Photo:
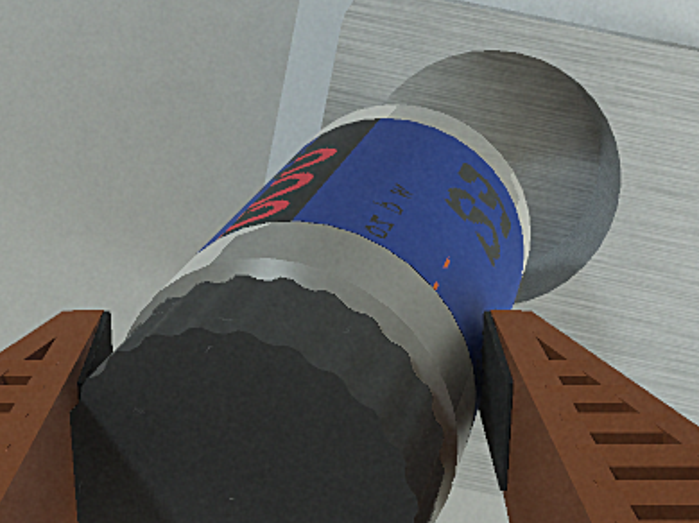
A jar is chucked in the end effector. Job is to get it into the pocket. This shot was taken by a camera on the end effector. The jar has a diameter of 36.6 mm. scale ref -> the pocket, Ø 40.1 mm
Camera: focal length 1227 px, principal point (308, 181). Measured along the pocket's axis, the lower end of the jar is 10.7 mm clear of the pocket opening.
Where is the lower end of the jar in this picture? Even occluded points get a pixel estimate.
(405, 222)
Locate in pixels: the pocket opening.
(488, 181)
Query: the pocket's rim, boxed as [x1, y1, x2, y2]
[357, 50, 620, 306]
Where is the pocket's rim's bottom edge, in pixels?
(484, 306)
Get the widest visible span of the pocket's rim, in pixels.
264 px
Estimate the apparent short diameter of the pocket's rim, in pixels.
254 px
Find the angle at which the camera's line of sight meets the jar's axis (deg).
24°
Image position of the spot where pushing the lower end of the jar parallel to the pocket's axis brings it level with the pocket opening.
(404, 206)
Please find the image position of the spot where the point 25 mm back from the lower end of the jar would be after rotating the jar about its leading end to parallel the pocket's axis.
(408, 265)
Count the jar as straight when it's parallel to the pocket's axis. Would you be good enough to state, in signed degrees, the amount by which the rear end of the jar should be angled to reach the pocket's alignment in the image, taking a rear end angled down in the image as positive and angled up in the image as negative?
-8°
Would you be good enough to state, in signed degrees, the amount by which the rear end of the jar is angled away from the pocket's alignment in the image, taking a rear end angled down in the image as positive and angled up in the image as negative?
+8°
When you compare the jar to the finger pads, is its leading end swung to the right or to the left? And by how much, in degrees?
right, 17°
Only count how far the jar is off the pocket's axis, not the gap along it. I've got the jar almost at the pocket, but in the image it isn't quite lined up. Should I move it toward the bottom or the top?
top
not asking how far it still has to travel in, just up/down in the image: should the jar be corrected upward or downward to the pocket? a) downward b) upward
b
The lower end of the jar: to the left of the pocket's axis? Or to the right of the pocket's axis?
left
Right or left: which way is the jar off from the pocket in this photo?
It's off to the left.
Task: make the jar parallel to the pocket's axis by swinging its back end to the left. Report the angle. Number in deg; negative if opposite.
-13
